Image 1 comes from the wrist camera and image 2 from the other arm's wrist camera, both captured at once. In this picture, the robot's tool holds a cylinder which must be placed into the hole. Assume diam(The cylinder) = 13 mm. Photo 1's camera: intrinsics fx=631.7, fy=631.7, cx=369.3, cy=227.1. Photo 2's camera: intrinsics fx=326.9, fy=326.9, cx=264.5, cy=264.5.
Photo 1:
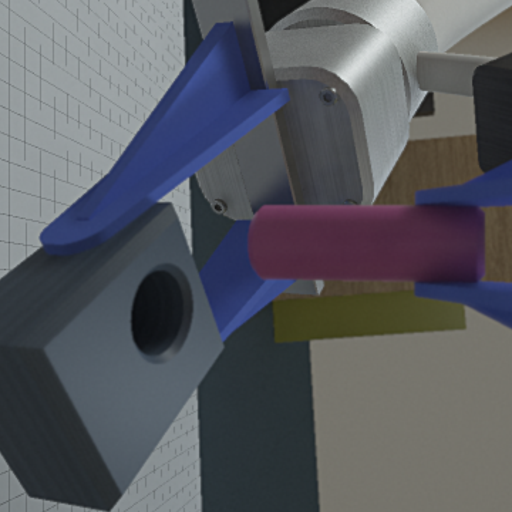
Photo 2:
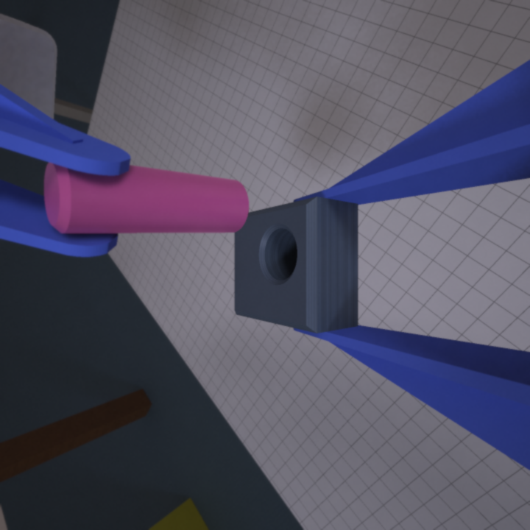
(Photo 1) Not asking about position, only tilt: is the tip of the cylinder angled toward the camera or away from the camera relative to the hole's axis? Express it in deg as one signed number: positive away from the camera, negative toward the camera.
-9

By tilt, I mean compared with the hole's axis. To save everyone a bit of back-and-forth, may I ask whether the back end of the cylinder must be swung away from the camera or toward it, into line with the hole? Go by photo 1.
Toward

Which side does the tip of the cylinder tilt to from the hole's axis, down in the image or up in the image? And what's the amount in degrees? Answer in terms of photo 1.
Down, 1°

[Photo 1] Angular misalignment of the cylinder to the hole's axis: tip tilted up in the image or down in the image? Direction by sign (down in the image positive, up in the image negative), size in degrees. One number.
1

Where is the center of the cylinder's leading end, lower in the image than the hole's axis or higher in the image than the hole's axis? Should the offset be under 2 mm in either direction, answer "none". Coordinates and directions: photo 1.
Higher

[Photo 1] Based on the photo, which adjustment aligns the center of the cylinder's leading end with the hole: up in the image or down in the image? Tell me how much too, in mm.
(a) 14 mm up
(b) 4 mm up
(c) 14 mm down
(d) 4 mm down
c
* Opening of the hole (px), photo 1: (164, 313)
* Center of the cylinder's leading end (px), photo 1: (258, 242)
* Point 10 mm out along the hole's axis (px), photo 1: (211, 316)
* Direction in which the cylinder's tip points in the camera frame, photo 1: [-0.99, 0.00, 0.17]
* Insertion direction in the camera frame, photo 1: [-0.95, -0.01, 0.31]
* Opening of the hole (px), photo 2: (276, 254)
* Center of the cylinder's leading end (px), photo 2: (235, 206)
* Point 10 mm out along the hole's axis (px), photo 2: (249, 253)
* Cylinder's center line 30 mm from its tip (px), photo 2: (110, 198)
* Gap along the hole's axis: 19 mm
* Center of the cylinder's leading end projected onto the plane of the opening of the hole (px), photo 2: (293, 213)
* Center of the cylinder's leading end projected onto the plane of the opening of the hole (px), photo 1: (166, 240)
